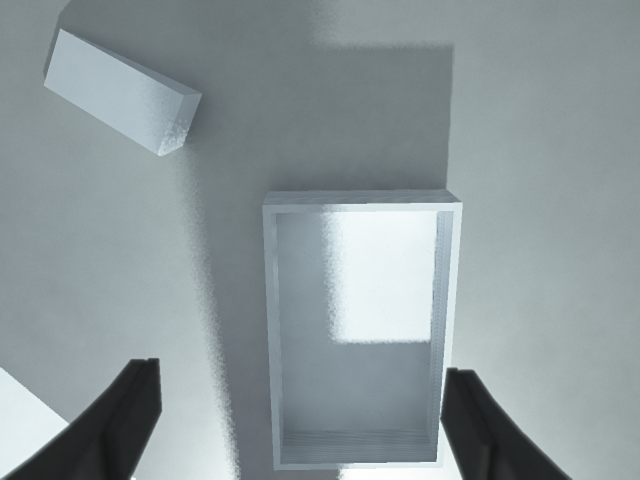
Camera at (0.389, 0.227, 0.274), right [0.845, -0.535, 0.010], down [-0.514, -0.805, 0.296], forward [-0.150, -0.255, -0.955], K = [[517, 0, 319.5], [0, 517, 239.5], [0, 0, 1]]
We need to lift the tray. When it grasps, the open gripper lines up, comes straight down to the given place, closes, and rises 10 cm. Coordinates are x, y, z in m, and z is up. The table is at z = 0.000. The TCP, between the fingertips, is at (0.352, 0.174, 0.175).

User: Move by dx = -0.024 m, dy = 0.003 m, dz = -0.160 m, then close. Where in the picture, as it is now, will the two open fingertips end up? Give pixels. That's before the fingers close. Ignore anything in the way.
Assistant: (207, 228) and (326, 232)

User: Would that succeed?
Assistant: Yes.
